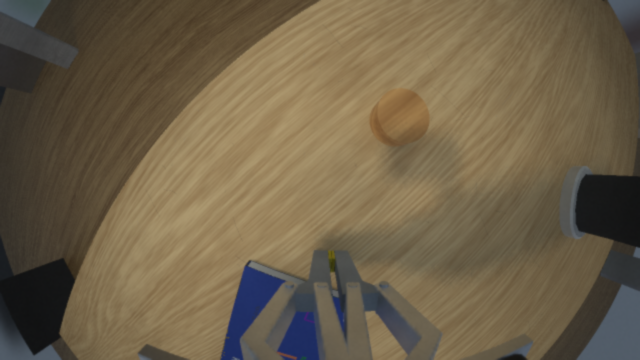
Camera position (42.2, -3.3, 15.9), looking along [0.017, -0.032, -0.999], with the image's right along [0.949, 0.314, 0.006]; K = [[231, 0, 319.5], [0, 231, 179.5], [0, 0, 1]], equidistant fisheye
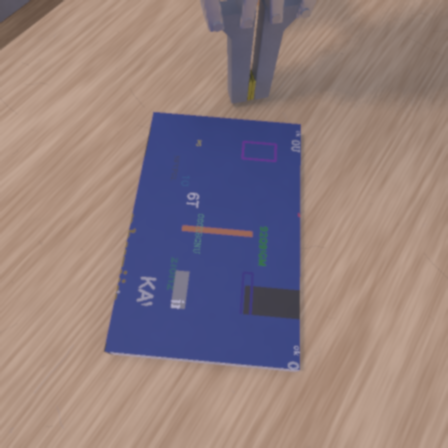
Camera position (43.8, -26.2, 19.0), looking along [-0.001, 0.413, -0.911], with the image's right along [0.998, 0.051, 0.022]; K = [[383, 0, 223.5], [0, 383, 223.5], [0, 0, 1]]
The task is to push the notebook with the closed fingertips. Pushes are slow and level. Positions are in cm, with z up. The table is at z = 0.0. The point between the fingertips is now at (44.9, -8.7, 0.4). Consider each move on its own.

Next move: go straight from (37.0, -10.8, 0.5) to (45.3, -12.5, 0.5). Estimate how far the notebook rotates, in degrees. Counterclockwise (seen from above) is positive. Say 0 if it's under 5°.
-37

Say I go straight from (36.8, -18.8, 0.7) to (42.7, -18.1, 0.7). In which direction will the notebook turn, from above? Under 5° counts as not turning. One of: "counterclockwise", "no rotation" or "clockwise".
no rotation

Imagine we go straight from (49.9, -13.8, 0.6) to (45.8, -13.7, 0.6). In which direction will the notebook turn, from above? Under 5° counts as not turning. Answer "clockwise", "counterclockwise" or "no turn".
counterclockwise
